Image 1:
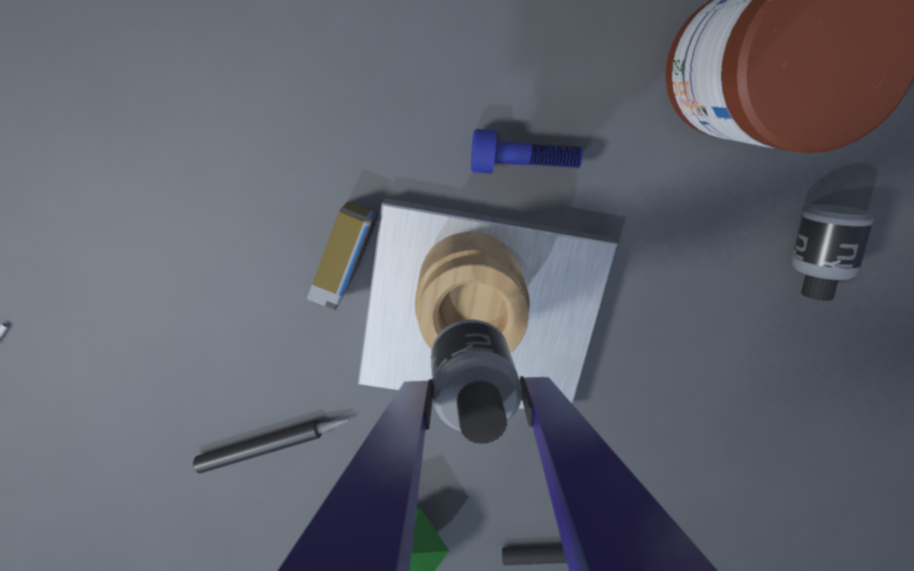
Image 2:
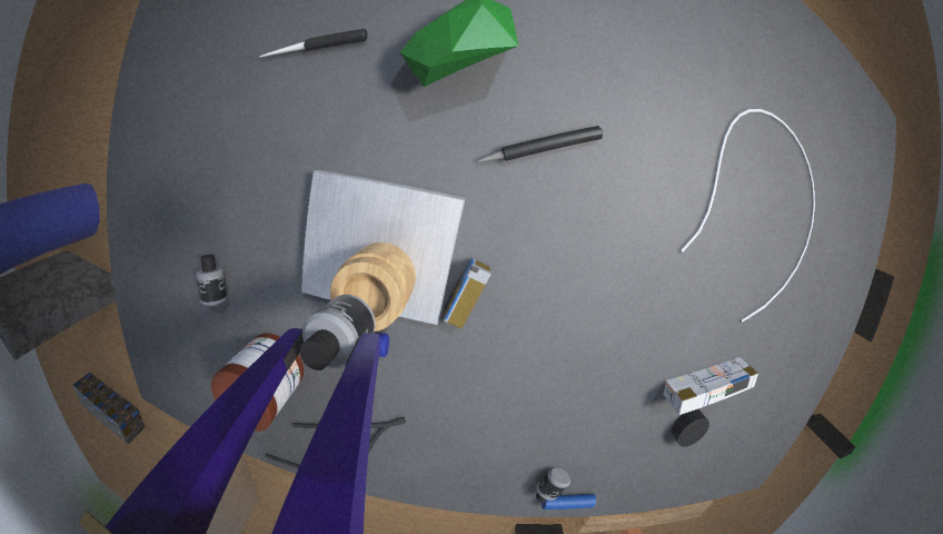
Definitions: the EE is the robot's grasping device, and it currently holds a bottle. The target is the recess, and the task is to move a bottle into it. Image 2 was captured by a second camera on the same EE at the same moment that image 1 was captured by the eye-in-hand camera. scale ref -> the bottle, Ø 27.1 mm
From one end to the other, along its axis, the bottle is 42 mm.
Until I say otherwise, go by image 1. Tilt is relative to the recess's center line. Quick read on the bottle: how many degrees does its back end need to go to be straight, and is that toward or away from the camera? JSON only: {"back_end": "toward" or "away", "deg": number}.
{"back_end": "toward", "deg": 3}

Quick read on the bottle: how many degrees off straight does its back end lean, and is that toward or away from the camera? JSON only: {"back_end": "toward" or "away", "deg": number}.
{"back_end": "away", "deg": 3}

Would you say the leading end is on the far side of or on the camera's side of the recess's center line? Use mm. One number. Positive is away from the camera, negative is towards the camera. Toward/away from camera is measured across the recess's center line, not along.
1

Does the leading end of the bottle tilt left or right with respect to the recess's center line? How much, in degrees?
left, 4 degrees

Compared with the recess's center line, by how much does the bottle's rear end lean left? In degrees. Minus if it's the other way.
-4

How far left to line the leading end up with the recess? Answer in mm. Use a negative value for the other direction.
-2

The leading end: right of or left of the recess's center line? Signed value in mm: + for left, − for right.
2
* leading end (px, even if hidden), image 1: x=469, y=352
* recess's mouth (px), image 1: x=473, y=318
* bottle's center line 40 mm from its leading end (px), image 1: x=482, y=420
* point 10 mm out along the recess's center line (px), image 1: x=474, y=328
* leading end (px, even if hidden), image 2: x=352, y=318
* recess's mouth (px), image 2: x=364, y=298
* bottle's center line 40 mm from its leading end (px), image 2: x=315, y=354
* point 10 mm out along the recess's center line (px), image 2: x=359, y=305
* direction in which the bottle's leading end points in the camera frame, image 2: [0.07, -0.23, 0.97]
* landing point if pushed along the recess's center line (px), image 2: x=367, y=297
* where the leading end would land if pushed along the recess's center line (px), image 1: x=467, y=319

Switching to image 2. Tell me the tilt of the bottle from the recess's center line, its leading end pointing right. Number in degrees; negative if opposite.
4

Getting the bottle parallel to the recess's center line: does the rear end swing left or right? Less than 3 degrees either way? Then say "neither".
right
